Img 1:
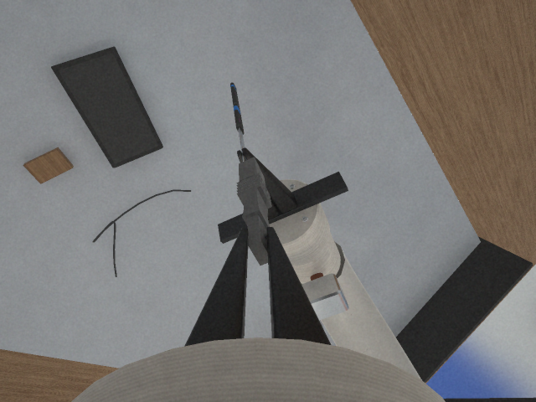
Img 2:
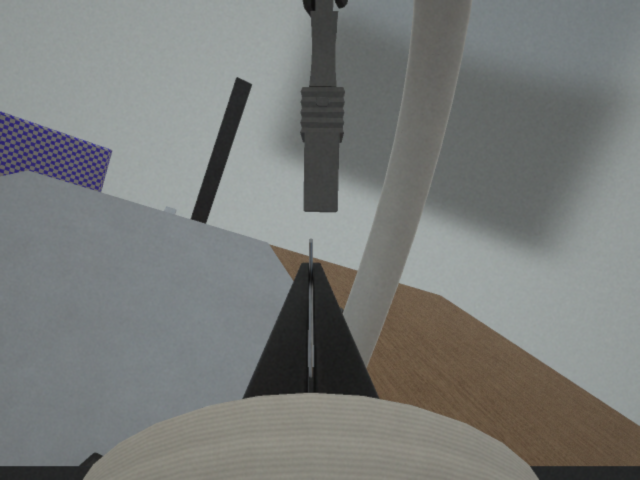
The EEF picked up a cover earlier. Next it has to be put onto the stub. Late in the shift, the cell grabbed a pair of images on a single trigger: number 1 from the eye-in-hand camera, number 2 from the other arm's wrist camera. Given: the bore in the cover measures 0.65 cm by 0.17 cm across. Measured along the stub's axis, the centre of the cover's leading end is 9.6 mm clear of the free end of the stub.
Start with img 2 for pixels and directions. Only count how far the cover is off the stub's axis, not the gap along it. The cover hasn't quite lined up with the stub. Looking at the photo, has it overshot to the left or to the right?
It has overshot to the right.
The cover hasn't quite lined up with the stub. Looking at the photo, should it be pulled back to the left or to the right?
It should be pulled back to the left.
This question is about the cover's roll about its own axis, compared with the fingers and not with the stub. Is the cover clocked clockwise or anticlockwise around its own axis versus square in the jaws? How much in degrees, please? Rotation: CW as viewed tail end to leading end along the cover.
Anticlockwise, 24°
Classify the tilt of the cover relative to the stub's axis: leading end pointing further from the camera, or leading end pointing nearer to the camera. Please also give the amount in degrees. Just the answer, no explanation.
Nearer, 9°
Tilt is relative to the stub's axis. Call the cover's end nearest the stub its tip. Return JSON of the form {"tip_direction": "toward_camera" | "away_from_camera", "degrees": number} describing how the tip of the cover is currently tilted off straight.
{"tip_direction": "toward_camera", "degrees": 9}
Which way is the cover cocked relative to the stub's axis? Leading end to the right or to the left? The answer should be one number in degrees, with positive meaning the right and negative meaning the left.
-1
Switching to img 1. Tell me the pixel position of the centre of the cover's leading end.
[251, 170]
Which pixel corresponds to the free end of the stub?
[245, 164]
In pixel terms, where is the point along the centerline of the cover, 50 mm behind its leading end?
[256, 215]
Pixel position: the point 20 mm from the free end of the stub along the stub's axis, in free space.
[248, 182]
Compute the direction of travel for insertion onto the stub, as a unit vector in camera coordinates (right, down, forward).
[-0.12, -0.63, 0.76]
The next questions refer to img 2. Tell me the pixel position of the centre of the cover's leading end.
[320, 212]
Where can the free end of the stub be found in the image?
[310, 240]
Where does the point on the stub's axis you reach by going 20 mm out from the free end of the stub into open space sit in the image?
[310, 179]
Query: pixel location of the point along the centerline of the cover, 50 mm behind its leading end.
[323, 52]
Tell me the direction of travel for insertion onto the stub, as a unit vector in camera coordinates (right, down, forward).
[0.00, 0.97, 0.24]
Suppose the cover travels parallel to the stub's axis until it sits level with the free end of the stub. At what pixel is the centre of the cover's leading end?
[320, 240]
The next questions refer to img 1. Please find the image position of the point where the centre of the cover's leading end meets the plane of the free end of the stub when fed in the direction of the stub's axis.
[250, 162]
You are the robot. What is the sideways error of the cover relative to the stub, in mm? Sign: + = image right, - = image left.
+3 mm
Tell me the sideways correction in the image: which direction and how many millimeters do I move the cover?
Left, 3 mm
